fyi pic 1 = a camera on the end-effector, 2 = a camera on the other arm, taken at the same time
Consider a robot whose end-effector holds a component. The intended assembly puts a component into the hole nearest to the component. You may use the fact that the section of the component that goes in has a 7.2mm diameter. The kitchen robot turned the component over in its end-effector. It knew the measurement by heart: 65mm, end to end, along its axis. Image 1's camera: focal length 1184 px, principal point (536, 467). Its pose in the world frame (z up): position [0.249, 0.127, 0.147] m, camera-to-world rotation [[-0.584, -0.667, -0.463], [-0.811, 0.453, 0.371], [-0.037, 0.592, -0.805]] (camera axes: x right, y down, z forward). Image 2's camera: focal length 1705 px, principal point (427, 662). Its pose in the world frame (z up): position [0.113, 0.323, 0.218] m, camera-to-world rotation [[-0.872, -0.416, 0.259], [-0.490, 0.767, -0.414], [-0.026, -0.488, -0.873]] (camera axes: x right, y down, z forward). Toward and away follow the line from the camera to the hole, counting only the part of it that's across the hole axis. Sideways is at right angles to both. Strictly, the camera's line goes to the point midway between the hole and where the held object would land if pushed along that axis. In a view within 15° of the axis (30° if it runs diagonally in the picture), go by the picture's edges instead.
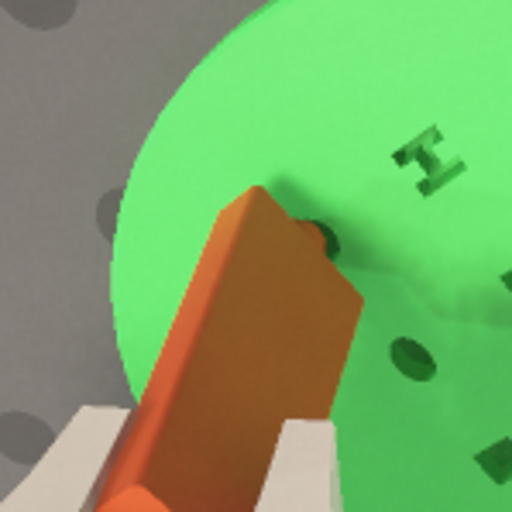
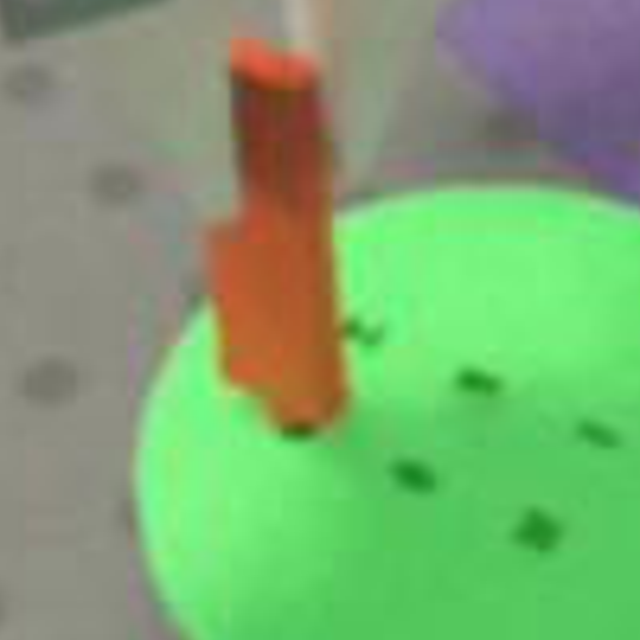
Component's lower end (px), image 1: (298, 243)
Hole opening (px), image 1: (310, 245)
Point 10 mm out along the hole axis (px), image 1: (295, 281)
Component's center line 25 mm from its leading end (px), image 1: (265, 334)
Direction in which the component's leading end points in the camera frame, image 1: [-0.02, -0.56, 0.83]
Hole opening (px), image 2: (296, 423)
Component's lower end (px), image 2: (286, 411)
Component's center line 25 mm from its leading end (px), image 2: (275, 294)
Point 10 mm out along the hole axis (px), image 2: (290, 382)
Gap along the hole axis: 2 mm
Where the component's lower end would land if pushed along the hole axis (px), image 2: (287, 419)
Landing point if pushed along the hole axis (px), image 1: (301, 236)
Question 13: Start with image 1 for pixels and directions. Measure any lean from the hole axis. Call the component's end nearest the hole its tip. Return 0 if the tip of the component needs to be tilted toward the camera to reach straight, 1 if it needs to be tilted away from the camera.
0
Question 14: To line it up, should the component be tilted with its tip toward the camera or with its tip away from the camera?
Tilt it 3° with its tip toward the camera.
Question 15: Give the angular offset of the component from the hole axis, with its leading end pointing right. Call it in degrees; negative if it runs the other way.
-2
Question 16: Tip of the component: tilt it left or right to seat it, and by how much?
Right by 2°
